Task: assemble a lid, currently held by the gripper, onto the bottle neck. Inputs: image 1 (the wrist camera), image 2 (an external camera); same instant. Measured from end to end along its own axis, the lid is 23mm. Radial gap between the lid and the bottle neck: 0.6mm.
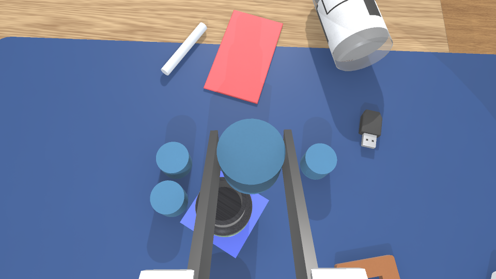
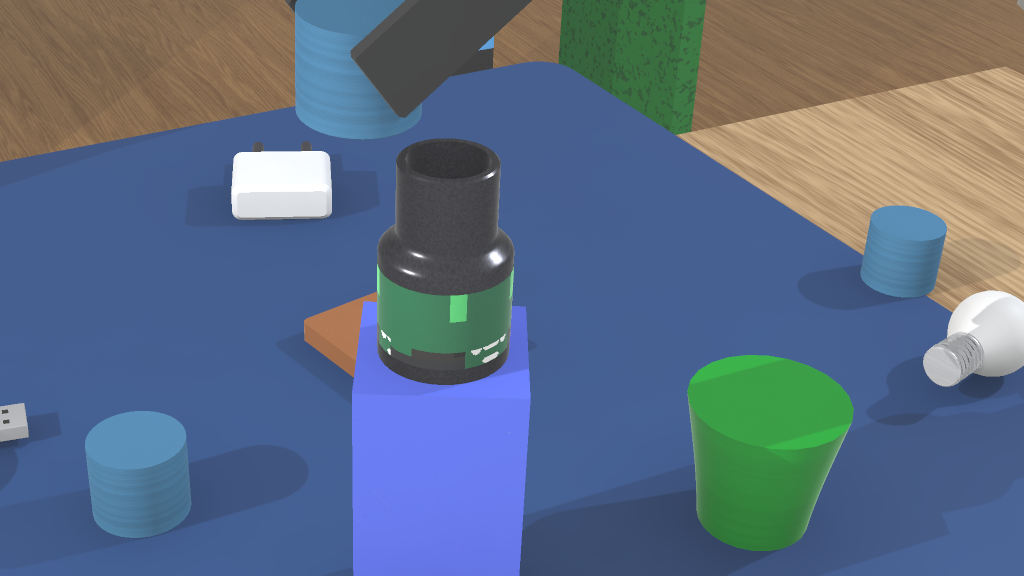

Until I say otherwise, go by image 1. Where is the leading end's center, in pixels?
(251, 165)
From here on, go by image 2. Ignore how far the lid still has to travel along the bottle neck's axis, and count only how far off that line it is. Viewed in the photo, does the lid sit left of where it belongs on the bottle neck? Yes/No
Yes
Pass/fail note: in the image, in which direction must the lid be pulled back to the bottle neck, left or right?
Right
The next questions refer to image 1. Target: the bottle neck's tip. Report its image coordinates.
(222, 200)
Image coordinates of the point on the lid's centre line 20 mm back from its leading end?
(251, 153)
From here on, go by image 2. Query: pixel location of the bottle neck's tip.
(448, 159)
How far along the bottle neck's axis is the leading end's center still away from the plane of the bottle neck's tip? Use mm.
9.1 mm
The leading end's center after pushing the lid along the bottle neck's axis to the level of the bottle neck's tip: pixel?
(359, 149)
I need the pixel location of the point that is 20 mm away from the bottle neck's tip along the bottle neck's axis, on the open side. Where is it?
(451, 72)
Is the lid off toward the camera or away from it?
away
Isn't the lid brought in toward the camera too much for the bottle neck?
No
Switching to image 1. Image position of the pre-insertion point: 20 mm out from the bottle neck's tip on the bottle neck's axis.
(221, 193)
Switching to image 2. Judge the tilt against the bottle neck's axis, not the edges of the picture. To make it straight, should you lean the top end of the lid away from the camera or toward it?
away
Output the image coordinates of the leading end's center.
(358, 110)
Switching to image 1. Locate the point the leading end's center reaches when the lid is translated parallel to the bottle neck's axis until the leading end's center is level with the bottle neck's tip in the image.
(250, 169)
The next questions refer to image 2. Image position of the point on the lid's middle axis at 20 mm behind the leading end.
(360, 23)
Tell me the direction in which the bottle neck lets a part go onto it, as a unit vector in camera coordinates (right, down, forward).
[-0.05, 0.86, 0.51]
